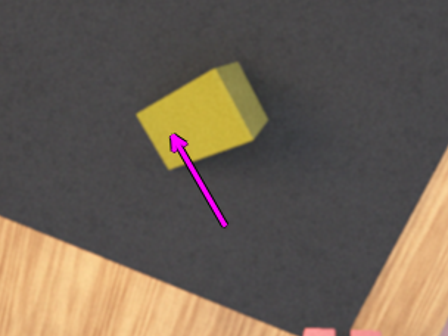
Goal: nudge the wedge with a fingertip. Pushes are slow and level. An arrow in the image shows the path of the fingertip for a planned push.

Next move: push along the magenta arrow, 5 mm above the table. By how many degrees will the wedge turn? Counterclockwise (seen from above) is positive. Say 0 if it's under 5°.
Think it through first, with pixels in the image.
The push goes from (224, 224) to (173, 136).
In the image, it goes mostly up.
The center of mass is at (209, 114). Projected to the push's height, it's at (215, 110).
The push's line passes left of the center of mass.
Pushing up, left of the center of mass, turns it clockwise.
Answer: -42
